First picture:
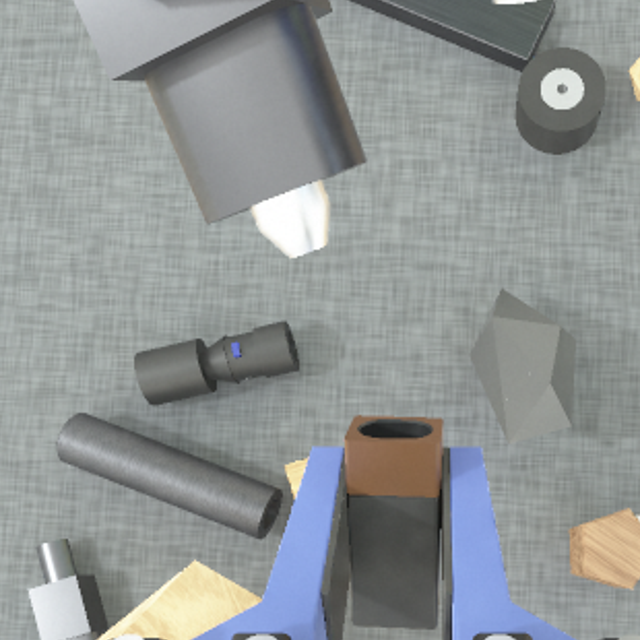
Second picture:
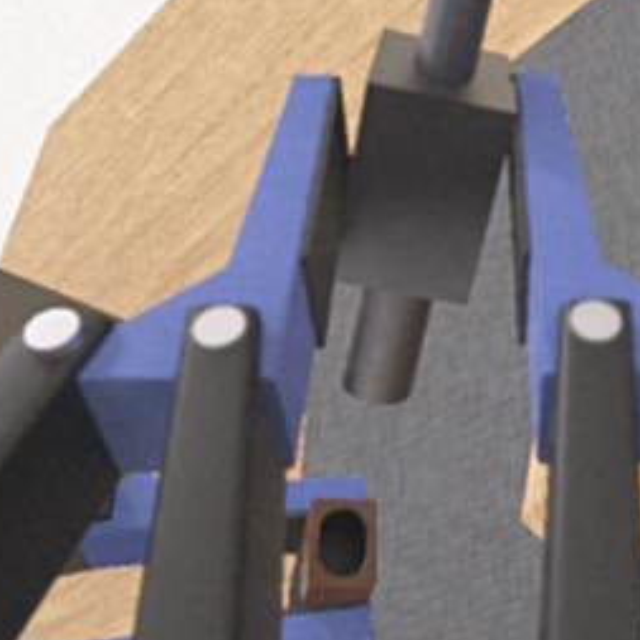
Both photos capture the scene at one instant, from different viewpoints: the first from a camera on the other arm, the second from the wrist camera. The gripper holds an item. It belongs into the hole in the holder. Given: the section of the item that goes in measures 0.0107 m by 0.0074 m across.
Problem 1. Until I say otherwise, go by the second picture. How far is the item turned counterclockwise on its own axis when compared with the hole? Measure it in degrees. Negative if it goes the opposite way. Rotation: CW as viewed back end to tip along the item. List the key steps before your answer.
Across its tip, its midline runs from (359, 391) to (385, 396)
Matched to the hole, that would run from (359, 393) to (385, 395)
So it's rolled about 9° clockwise
So: -9

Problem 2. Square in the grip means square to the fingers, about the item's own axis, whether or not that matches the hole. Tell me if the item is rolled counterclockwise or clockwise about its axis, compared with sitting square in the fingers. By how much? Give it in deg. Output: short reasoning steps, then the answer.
Across its tip, its midline runs from (359, 391) to (385, 396)
Square in the fingers, that would run from (359, 391) to (385, 396)
So it's rolled about 0°
So: 0 deg

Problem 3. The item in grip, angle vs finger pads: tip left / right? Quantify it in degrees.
13 deg left

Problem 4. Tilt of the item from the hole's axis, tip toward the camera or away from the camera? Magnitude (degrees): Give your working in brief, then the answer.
If it were straight, the item would be seen about 32° from end-on
It's seen about 52° from end-on
Its back end leans 52 - 32 = 20° away from the camera, so its tip points toward the camera
So: 20 deg toward

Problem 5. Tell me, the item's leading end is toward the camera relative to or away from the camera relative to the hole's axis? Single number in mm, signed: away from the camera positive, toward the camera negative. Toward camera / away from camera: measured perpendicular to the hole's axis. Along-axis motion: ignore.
11.3

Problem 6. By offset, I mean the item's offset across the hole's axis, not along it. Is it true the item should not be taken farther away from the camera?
Yes
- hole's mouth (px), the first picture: (395, 428)
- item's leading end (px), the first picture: (308, 251)
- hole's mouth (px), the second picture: (343, 541)
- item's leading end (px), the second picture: (372, 394)
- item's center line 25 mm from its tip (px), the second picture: (403, 253)
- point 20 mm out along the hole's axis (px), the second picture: (364, 484)
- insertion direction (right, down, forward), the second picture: [-0.26, 0.70, 0.67]
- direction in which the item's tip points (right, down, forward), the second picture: [-0.23, 0.89, 0.39]
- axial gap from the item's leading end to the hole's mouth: 25.5 mm
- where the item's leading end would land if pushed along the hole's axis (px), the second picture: (346, 472)
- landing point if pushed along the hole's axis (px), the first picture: (319, 426)
